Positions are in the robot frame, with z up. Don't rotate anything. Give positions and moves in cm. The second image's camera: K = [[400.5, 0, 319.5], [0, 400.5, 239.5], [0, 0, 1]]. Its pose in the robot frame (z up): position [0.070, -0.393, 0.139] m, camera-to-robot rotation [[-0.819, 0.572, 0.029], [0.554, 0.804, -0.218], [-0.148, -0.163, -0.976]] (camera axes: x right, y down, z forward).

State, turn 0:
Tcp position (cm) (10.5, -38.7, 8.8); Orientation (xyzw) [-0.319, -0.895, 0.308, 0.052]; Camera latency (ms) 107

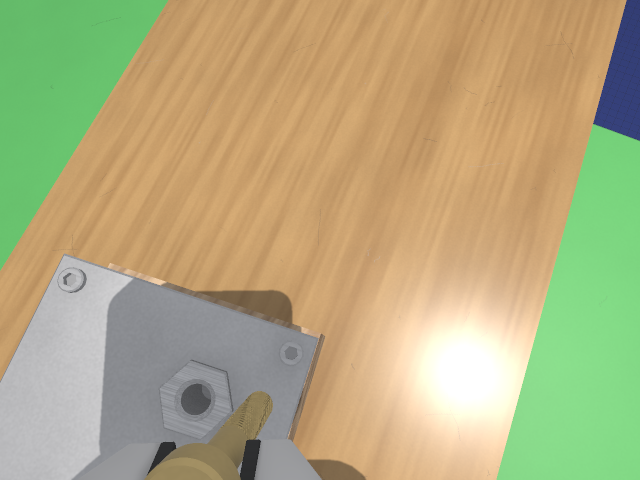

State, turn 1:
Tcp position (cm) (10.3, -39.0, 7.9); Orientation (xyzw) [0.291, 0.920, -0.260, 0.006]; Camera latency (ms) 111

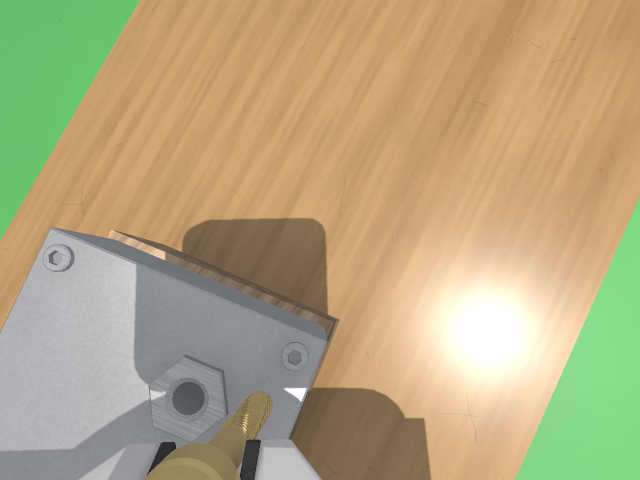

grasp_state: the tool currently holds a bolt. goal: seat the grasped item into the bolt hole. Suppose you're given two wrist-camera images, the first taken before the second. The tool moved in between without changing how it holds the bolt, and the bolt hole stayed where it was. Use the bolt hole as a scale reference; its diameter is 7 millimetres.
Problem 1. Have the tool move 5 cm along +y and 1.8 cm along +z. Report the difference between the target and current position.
(0.0, 5.0, 1.8)
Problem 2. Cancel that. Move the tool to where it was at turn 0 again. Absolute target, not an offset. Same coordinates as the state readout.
(10.5, -38.7, 8.8)
